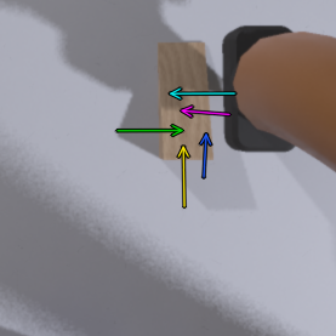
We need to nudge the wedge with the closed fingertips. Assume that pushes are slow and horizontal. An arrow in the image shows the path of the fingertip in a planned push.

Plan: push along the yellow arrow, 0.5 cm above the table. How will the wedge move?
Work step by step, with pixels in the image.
The push goes from (184, 206) to (183, 147).
In the image, it goes mostly up.
The center of mass is at (184, 115).
The push's line passes through the center of mass.
Pushing up, through the center of mass, slides it with almost no turn.
Answer: It slides along with almost no turn.
